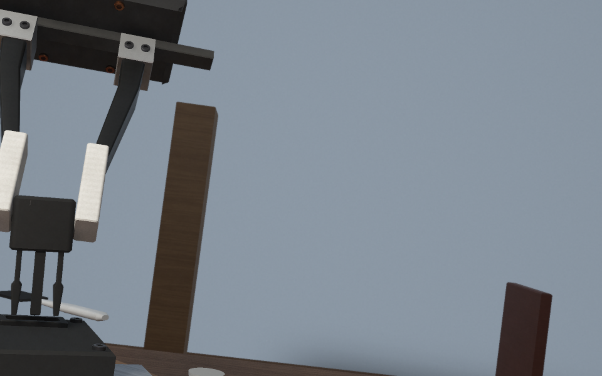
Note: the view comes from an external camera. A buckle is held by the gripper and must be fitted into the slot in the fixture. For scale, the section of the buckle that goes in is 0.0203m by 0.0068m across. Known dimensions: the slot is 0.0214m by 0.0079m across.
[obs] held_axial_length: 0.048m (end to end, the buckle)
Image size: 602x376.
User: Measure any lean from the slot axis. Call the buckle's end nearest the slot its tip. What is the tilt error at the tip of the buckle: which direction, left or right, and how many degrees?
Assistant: Right, 2.6°
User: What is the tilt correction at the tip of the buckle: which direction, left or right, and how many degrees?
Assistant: Left, 2.6°
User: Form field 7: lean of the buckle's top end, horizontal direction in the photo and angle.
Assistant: Left, 2.6°
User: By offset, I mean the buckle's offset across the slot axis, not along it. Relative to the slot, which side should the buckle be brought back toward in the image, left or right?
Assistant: Left
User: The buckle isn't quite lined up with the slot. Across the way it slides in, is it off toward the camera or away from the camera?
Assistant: toward
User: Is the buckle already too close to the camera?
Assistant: Yes
